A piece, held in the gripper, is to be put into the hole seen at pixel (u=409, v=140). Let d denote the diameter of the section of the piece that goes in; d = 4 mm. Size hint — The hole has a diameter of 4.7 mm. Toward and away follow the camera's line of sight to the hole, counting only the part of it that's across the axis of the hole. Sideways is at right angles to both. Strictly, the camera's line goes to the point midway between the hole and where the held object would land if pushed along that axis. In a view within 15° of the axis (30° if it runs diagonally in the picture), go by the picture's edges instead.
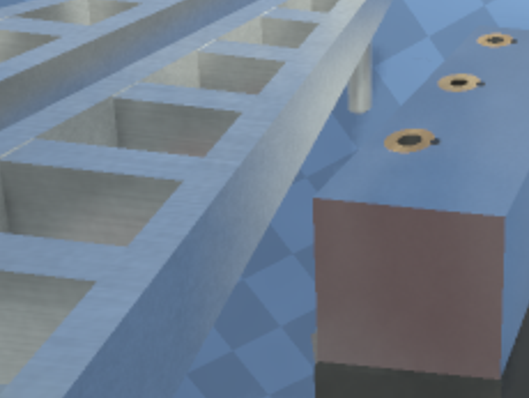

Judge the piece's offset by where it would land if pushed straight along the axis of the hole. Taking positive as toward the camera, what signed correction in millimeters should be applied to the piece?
-6.1 mm

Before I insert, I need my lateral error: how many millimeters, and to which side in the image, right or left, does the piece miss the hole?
8.8 mm, left

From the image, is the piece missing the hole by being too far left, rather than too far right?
Yes
